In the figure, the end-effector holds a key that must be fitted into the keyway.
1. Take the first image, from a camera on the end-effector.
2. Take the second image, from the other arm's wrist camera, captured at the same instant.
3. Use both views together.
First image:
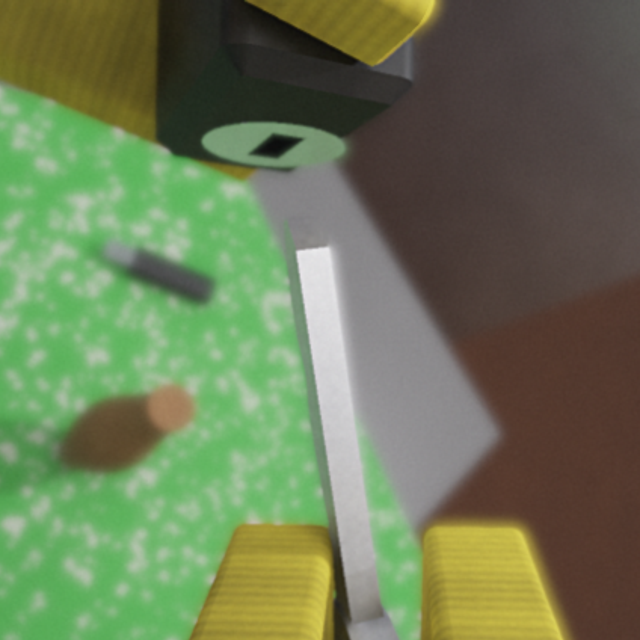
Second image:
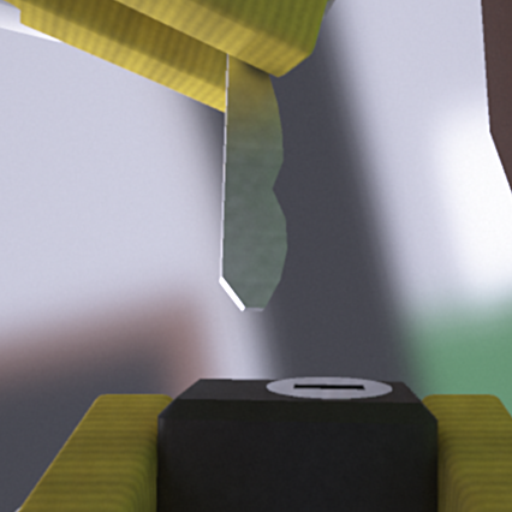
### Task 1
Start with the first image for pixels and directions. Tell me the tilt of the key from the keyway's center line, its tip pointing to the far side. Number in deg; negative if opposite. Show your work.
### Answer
If it were straight, the key would be seen about 78° from end-on
It's seen about 81° from end-on
Its rear end leans 81 - 78 = 3° to the far side, so its tip points to the near side
Final answer: -3

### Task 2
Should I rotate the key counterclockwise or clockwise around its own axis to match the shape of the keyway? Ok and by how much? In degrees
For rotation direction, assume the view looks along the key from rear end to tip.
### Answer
12 deg clockwise

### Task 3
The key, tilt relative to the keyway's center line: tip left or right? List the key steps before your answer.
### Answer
Tip at (300, 217)
30 mm back along its center line: (354, 581)
If it were straight, that would be at (294, 593)
The difference has a component of 61.0 px right
At about 12.35 px/mm, that's 61.0 / 12.35 = 4.9 mm
Its rear end leans asin(4.9 / 30) = 9° that way, so its tip points left
Final answer: Left

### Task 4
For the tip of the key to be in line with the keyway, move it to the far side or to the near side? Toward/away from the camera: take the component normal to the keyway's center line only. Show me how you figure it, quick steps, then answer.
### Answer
The first image: tip at (300, 217), keyway at (275, 146)
The second image: tip at (253, 309), keyway at (329, 387)
Let g be the gap along the axis, d the offset away from the first image's camera, and s the offset to the right in the first image
s ≈ 2.2 mm
In the first image it looks 5.4 mm out along the axis: 0.96 g + 0.29 d = 5.4
In the second image it looks -7.8 mm across the axis (right is positive): 0.93 d - 0.36 s = -7.8
Solving: g = 7.9 mm, d = -7.5 mm
Final answer: Far side
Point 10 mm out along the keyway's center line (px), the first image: (273, 257)
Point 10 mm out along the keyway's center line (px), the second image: (329, 289)
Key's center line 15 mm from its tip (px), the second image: (256, 170)
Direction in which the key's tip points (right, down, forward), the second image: [-0.01, 0.98, -0.19]
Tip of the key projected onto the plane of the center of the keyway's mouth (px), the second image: (252, 386)
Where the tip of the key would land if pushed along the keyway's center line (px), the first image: (301, 119)
